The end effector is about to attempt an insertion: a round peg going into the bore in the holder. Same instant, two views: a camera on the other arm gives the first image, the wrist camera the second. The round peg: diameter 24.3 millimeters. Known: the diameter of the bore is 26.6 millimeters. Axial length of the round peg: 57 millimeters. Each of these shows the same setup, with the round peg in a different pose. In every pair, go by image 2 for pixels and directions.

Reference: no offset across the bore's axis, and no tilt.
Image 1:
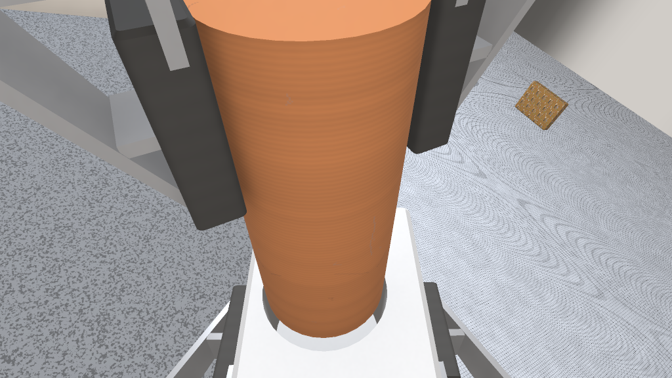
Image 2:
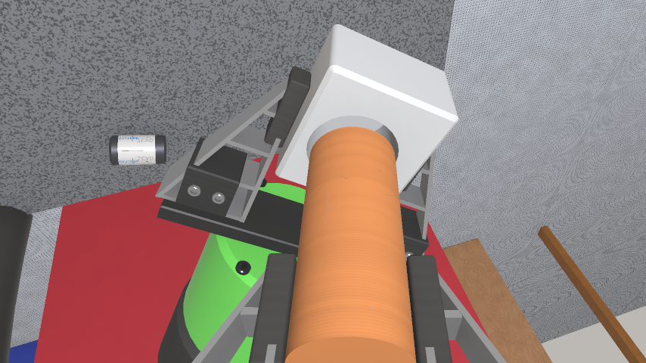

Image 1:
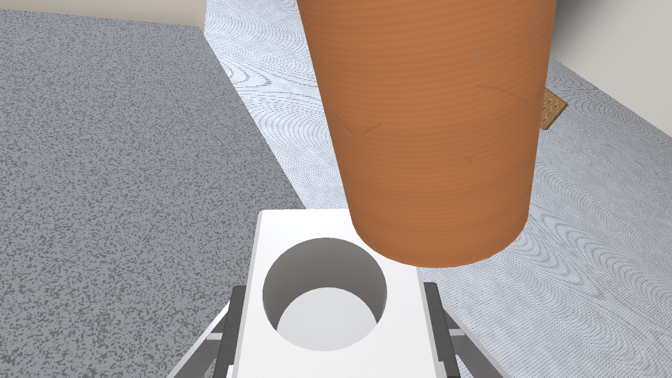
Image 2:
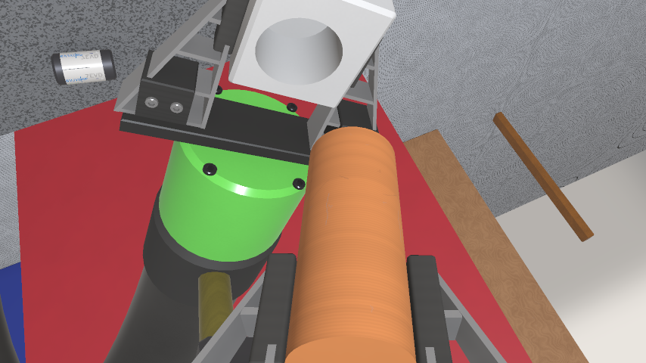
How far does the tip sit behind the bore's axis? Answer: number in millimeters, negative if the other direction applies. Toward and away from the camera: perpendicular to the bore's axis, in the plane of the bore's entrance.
11.8

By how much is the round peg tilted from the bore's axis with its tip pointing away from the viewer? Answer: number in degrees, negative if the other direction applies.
13

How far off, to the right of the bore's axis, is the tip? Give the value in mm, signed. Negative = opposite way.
12.6

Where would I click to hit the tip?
[352, 160]

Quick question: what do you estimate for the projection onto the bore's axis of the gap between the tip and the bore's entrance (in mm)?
32.9 mm

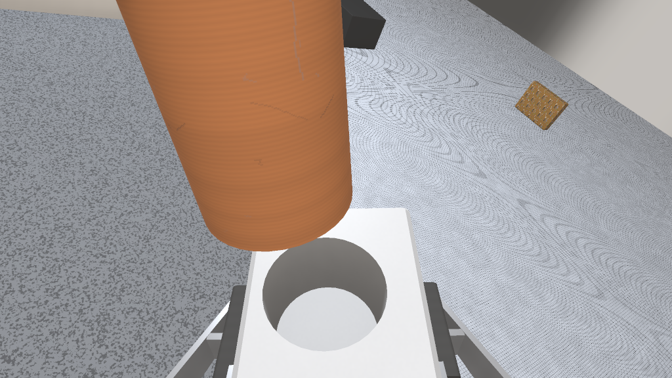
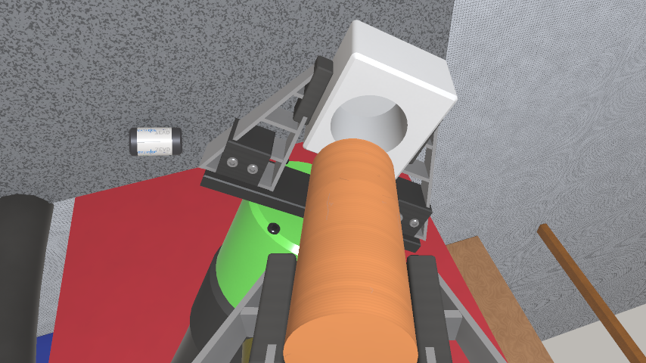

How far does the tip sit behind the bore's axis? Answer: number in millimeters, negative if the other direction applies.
-4.5

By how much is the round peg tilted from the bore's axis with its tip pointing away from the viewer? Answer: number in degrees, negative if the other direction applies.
9

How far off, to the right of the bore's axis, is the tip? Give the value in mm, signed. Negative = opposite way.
-5.4

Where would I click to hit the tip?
[352, 174]

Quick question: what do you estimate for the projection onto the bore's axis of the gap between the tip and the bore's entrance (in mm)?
27.7 mm

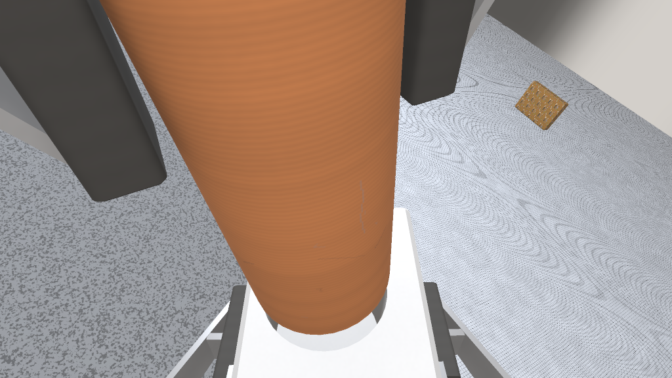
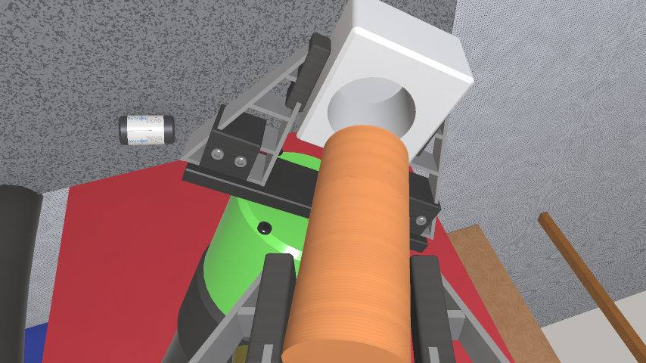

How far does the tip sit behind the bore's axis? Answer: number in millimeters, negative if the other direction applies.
3.5

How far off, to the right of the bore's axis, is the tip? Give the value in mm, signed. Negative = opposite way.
-2.2

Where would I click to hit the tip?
[365, 158]

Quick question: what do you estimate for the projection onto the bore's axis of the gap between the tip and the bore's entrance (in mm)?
15.3 mm

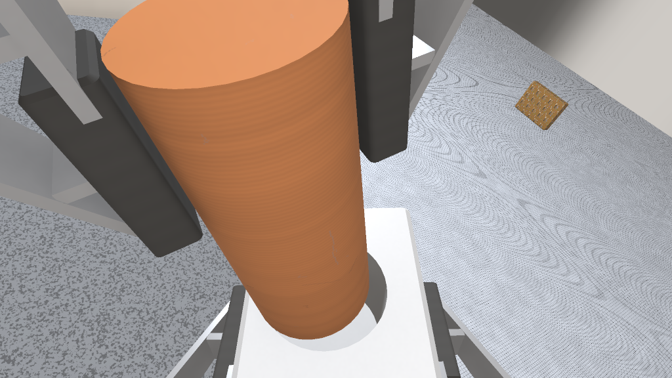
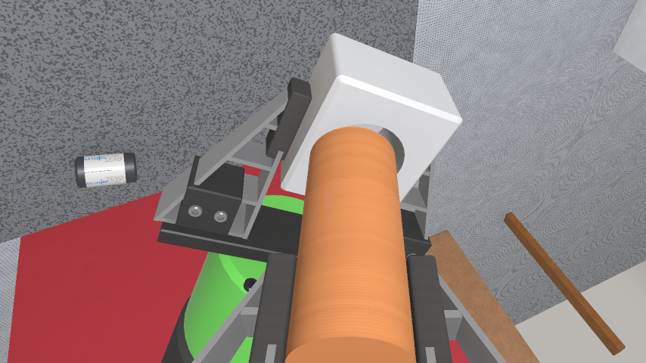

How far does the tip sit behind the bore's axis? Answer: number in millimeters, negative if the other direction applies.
-2.0

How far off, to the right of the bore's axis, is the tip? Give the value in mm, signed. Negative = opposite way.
-1.9

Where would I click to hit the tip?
[352, 160]

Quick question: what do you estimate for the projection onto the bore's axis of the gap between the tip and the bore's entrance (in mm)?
1.7 mm
